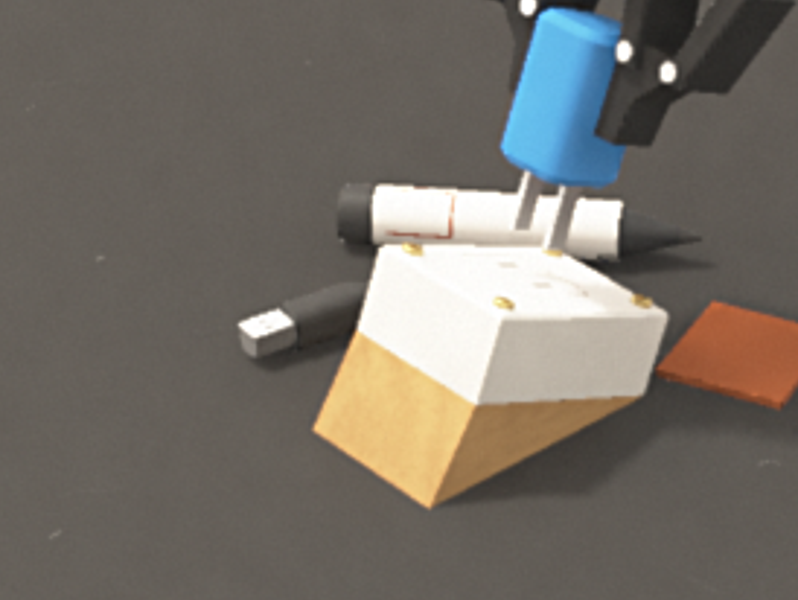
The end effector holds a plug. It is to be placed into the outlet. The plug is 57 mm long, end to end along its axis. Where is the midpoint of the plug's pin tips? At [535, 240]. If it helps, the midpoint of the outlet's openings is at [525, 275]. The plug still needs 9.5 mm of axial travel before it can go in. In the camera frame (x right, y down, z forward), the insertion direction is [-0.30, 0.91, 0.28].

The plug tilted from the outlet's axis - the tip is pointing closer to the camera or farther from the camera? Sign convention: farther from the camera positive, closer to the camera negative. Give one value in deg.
0
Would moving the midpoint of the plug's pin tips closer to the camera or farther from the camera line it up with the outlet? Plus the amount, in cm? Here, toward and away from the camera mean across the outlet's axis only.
Hard to tell from this view: somewhere between 0.40 cm closer and 0.80 cm farther. I'd look again from closer, or from another side.
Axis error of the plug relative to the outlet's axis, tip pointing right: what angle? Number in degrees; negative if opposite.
0
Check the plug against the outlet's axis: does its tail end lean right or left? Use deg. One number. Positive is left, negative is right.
0
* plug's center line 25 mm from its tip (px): [563, 147]
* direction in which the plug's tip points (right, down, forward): [-0.30, 0.91, 0.29]
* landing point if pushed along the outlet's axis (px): [525, 275]
